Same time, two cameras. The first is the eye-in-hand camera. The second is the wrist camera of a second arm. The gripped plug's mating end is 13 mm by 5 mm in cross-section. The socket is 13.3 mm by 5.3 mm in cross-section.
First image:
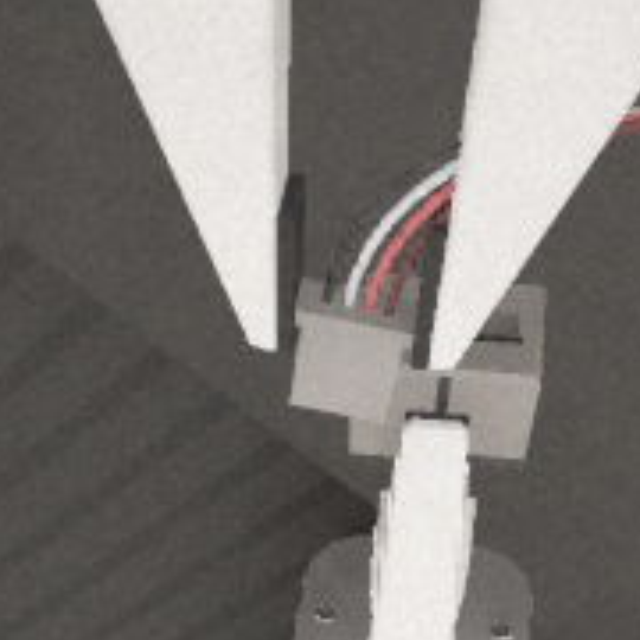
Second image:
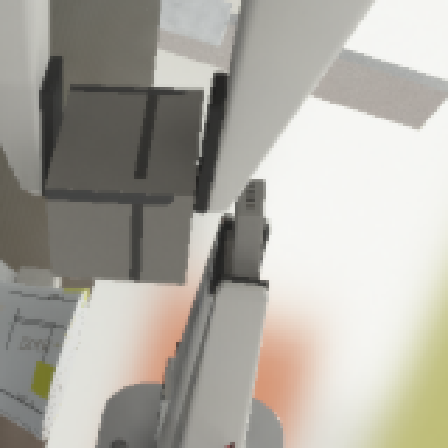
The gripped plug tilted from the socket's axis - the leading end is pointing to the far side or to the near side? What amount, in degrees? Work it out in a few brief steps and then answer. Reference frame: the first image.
Leading end at (339, 401)
10 mm back along its center line: (351, 341)
If it were straight, that would be at (339, 334)
The difference has a component of 4.7 px to the near side
At about 5.39 px/mm, that's 4.7 / 5.39 = 0.9 mm
Its rear end leans asin(0.9 / 10) = 5° that way, so its leading end points to the far side
Final answer: 5° to the far side

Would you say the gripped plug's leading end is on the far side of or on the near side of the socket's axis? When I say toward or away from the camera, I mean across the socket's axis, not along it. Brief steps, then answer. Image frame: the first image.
The first image: leading end at (339, 401), socket at (473, 321)
The second image: leading end at (250, 195), socket at (121, 241)
Let g be the gap along the axis, d the offset away from the first image's camera, and s the offset to the right in the first image
s ≈ -17.7 mm
In the first image it looks -11.0 mm out along the axis: 0.81 g + 0.59 d + 0.04 s = -11.0
In the second image it looks 22.6 mm across the axis (right is positive): -0.99 d - 0.14 s = 22.6
Solving: g = 2.1 mm, d = -20.3 mm
Final answer: Near side

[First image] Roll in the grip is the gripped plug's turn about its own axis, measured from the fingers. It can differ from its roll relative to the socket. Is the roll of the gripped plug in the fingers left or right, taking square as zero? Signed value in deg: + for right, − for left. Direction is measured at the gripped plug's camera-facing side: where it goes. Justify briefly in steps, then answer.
Across its leading end, its midline runs from (292, 391) to (386, 410)
Square in the fingers, that would run from (291, 391) to (386, 410)
So it's rolled about 0°
Final answer: 0

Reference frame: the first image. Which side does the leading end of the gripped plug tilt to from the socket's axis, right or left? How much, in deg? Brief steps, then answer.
Leading end at (339, 401)
10 mm back along its center line: (351, 341)
If it were straight, that would be at (339, 334)
The difference has a component of 11.9 px right
At about 7.95 px/mm, that's 11.9 / 7.95 = 1.5 mm
Its rear end leans asin(1.5 / 10) = 9° that way, so its leading end points left
Final answer: 9° left
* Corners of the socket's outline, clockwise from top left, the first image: (429, 306), (520, 313), (518, 337), (425, 330)
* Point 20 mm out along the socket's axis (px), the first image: (493, 178)
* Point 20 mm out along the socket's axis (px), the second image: (120, 333)
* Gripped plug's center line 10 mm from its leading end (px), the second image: (246, 249)
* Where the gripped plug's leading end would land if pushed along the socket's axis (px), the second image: (252, 185)
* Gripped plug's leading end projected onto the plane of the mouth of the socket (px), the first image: (339, 413)

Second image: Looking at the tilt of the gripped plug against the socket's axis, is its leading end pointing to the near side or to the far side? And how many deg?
9° to the far side

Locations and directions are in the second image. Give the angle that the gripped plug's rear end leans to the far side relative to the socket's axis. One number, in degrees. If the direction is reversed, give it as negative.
-9

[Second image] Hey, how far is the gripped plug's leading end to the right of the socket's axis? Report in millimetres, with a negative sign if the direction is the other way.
21.1

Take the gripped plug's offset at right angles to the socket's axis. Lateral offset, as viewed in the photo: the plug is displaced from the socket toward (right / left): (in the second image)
Right
